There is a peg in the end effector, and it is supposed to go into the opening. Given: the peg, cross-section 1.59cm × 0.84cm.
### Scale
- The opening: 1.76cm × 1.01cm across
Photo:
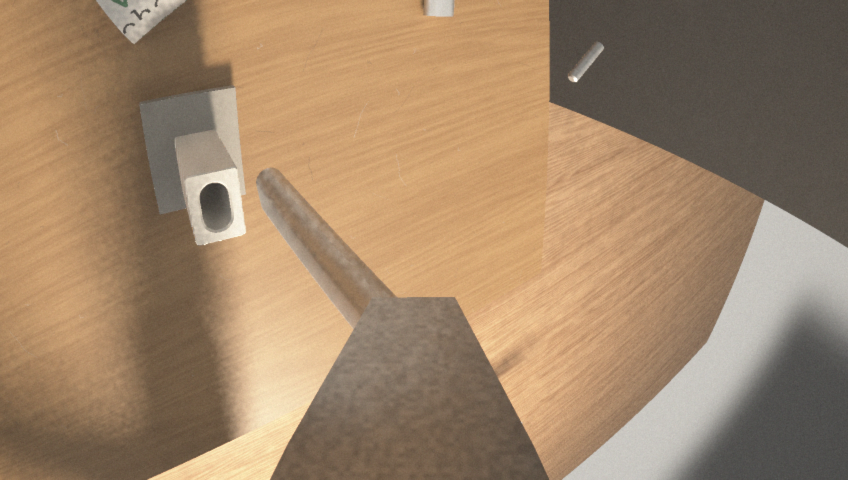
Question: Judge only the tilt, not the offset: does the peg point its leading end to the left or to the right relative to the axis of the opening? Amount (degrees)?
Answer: 3 deg left
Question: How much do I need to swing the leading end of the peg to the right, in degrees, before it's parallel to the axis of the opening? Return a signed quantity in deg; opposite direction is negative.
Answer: 3
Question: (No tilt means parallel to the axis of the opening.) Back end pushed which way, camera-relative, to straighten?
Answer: Toward the camera.
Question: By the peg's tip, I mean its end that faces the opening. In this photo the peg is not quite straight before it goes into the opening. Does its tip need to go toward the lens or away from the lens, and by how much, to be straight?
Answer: Away from the lens, 4°
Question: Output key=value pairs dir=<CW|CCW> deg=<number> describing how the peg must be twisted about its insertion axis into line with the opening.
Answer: dir=CW deg=7
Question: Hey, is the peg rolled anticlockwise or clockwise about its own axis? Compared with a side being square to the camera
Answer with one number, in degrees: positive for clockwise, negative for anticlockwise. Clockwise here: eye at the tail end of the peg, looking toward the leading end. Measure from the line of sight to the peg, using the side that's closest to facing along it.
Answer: 23
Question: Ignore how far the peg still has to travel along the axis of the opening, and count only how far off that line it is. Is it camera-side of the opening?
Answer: Yes.
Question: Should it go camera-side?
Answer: No.
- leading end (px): (271, 191)
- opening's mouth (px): (216, 207)
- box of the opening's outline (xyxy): [199, 183, 231, 230]
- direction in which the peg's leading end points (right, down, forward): [-0.59, -0.50, 0.64]
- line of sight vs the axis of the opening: 26 deg
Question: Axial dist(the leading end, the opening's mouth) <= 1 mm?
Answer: no
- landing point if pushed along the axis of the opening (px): (258, 171)
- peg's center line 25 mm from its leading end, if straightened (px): (297, 228)
